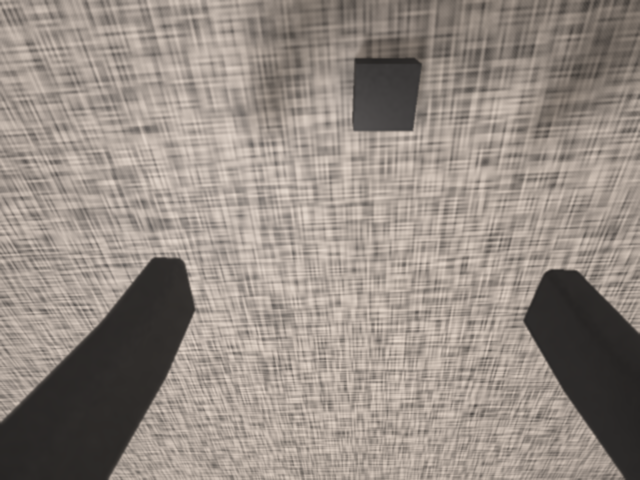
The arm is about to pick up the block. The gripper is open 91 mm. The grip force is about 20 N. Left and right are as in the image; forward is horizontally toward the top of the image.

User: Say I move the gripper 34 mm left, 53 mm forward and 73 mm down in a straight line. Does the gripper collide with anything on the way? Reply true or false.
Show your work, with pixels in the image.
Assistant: Path of the gripper's tip: (360, 292) to (258, 36)
Height above the table: 69 mm to -4 mm
After 76 mm, a finger hits the block at (410, 108).
Answer: true
